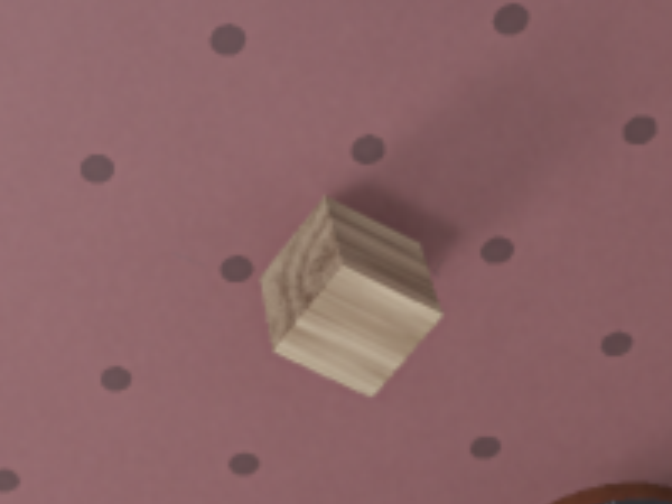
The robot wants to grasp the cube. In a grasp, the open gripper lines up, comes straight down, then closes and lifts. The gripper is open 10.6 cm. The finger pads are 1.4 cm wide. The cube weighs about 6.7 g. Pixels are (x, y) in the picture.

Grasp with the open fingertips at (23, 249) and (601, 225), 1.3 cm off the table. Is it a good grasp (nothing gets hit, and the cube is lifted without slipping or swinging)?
No
